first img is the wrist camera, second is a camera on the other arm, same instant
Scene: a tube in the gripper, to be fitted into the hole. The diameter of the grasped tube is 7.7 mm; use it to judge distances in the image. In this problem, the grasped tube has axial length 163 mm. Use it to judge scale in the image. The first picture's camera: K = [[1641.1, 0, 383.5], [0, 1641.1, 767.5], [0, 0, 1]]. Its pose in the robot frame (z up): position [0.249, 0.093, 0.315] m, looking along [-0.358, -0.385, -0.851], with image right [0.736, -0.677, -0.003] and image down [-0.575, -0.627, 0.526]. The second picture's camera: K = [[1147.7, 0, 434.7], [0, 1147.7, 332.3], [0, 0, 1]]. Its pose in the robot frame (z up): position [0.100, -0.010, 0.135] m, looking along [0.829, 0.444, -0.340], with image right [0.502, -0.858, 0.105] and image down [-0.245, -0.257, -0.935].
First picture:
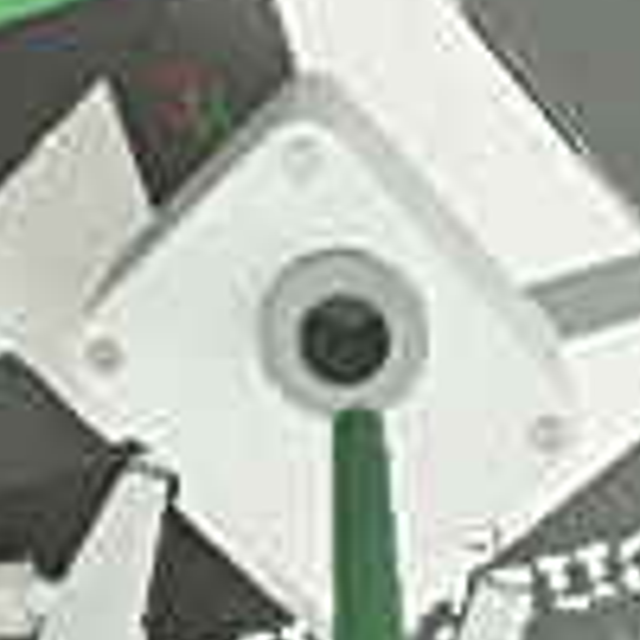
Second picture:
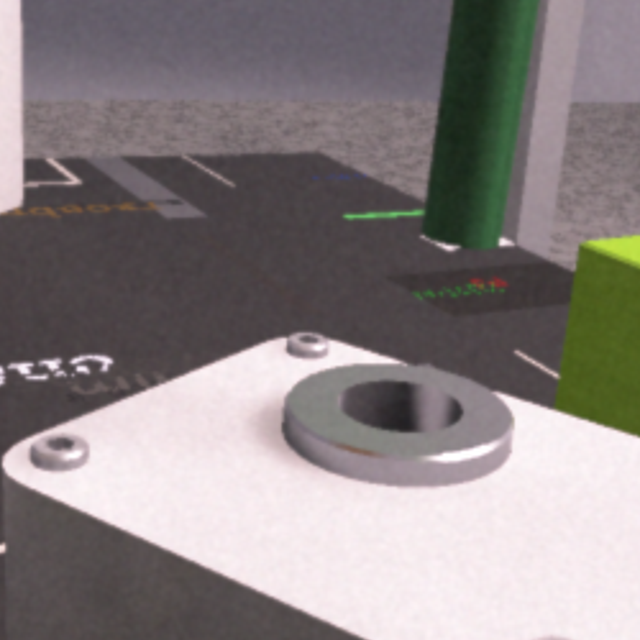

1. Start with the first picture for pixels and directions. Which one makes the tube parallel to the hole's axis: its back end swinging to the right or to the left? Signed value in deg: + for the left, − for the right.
2
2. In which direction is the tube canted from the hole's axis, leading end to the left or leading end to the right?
left
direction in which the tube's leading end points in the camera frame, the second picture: [-0.14, 0.93, 0.33]
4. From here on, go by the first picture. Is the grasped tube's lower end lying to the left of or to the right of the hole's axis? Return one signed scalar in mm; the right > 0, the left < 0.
2.8
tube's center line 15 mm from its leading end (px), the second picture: x=484, y=79
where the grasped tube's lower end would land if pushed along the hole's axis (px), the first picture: x=360, y=382
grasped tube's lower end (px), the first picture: x=358, y=432
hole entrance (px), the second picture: x=400, y=405
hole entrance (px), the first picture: x=343, y=341
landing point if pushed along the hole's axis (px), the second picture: x=438, y=428
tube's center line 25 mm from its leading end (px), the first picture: x=362, y=505
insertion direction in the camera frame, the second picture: [-0.10, 0.93, 0.34]
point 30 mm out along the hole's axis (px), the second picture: x=429, y=122
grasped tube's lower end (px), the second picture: x=460, y=237
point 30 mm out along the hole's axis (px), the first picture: x=337, y=414
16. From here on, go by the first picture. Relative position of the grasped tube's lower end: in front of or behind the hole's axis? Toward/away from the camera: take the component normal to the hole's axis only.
behind
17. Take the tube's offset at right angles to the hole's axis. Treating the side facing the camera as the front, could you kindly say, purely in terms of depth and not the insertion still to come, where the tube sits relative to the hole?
Behind it
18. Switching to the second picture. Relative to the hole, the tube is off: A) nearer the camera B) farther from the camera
A
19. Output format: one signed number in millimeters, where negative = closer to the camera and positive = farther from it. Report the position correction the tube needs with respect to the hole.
4.9
